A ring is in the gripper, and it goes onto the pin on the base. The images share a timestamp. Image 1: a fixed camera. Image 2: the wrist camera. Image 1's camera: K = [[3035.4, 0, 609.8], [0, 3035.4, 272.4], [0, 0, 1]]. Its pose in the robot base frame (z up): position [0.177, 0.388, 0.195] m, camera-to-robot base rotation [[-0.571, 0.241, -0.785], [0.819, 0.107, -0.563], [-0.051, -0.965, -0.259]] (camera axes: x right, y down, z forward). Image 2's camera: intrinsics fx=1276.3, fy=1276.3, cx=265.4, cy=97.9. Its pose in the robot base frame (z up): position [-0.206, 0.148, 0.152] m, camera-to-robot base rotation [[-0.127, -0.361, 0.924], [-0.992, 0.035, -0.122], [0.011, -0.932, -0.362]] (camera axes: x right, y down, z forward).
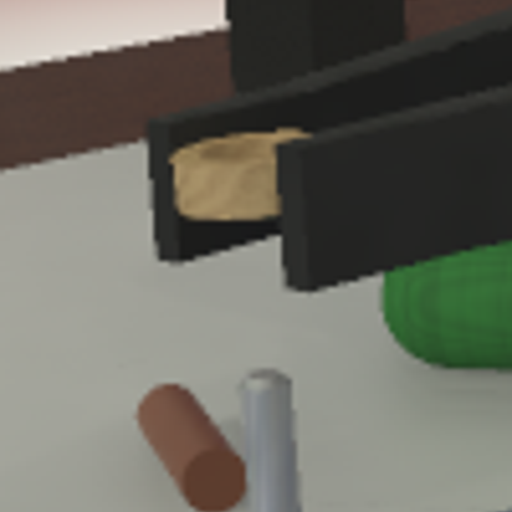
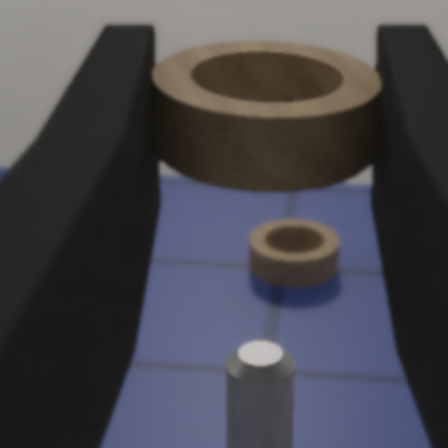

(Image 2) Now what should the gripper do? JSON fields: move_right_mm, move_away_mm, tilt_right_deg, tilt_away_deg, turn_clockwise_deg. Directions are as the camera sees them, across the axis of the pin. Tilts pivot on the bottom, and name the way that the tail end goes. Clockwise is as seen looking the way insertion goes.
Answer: {"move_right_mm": -0.1, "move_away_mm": 1.5, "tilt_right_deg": -2, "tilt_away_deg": -1, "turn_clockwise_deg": 0}
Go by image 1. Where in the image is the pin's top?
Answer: (263, 373)
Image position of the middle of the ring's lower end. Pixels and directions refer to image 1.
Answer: (257, 201)
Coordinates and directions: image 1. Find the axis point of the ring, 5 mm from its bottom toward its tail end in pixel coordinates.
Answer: (253, 163)
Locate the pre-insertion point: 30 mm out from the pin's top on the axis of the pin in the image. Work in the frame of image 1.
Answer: (244, 145)
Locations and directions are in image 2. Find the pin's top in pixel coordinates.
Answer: (260, 352)
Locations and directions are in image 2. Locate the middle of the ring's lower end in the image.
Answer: (264, 147)
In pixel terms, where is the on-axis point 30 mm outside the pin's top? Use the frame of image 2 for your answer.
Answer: (263, 61)
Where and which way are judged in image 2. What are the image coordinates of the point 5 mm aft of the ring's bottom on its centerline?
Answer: (266, 95)
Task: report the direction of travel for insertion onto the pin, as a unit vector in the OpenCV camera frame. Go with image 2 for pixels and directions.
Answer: [-0.01, 0.93, 0.36]
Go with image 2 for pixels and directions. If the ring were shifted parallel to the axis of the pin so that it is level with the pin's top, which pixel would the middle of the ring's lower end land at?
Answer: (261, 361)
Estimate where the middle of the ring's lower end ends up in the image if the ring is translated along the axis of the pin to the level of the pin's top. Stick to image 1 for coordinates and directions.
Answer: (272, 370)
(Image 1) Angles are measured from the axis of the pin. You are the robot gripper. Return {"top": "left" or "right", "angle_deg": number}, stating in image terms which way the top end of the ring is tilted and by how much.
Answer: {"top": "left", "angle_deg": 2}
